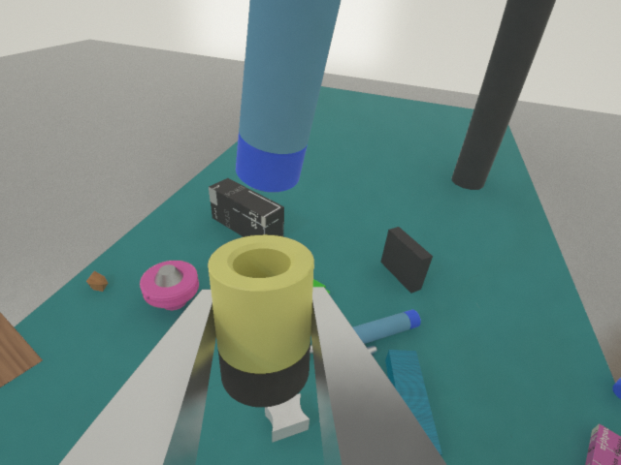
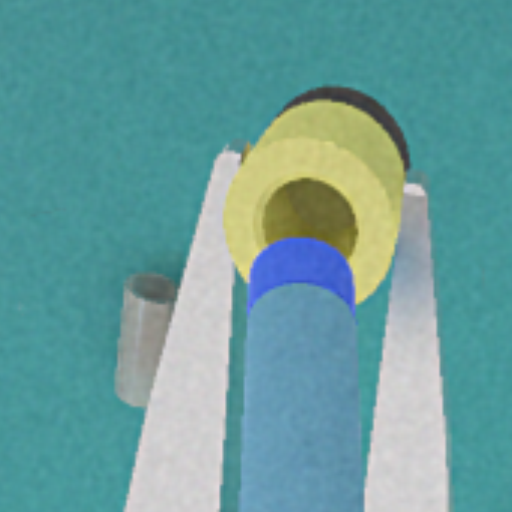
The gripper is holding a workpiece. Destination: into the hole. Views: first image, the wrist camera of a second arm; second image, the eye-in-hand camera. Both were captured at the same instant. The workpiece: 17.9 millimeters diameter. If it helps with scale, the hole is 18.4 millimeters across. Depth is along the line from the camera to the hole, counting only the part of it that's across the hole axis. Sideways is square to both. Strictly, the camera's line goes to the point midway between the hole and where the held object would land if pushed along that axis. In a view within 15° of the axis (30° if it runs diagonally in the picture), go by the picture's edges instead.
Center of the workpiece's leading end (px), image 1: [267, 174]
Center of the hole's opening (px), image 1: [261, 258]
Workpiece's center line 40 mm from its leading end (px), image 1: [292, 17]
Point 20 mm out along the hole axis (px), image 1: [259, 199]
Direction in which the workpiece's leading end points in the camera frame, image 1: [-0.21, 0.70, 0.68]
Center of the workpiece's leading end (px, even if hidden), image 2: [301, 279]
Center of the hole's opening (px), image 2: [309, 230]
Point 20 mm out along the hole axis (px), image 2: [294, 264]
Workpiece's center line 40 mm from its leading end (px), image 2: [302, 447]
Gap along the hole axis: 28 mm
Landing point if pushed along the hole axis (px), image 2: [321, 231]
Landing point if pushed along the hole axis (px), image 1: [269, 258]

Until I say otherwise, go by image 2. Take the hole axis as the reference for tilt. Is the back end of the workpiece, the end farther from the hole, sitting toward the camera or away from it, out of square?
Away from it

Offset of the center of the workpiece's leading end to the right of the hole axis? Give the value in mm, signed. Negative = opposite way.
+2

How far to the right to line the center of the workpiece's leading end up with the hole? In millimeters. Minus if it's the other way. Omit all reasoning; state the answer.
-2

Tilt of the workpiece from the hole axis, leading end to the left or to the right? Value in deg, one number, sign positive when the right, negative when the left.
-14

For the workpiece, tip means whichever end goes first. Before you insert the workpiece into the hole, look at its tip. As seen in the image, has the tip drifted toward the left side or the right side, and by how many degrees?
The left side, 14 degrees
